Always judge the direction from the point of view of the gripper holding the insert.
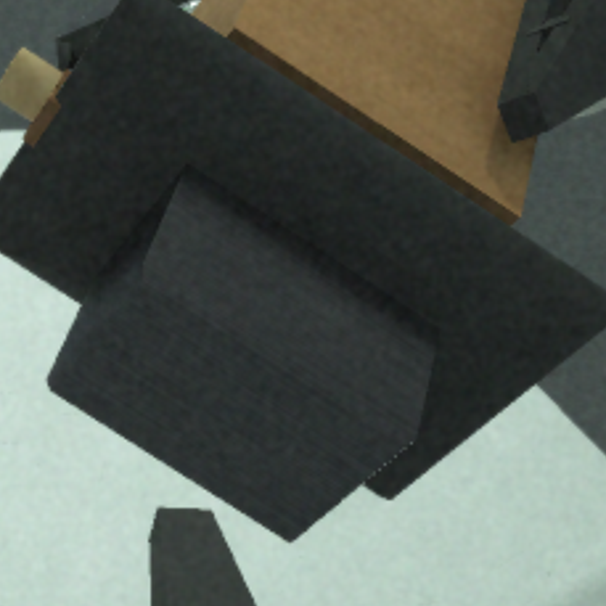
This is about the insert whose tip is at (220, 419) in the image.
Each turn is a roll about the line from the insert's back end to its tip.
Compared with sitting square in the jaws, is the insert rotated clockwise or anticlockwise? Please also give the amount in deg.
Clockwise, 29°
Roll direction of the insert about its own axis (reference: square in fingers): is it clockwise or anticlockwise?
Clockwise
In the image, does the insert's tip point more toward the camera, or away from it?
Toward
